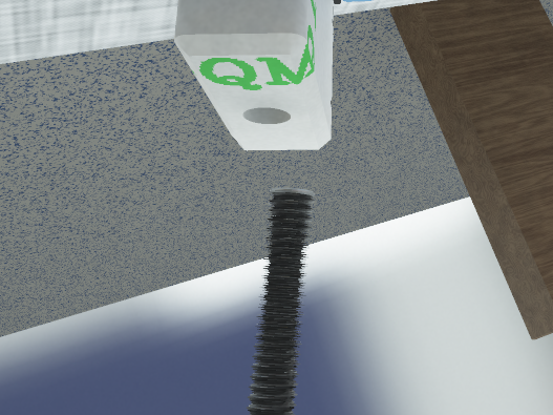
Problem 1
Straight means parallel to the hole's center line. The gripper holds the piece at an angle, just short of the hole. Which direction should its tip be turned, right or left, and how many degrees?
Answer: Left, 3.3 degrees
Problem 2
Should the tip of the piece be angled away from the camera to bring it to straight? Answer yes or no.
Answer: yes
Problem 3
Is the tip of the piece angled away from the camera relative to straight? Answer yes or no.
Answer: no
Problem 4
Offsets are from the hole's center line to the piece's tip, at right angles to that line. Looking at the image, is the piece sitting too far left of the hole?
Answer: No
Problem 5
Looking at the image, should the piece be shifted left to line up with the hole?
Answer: Yes
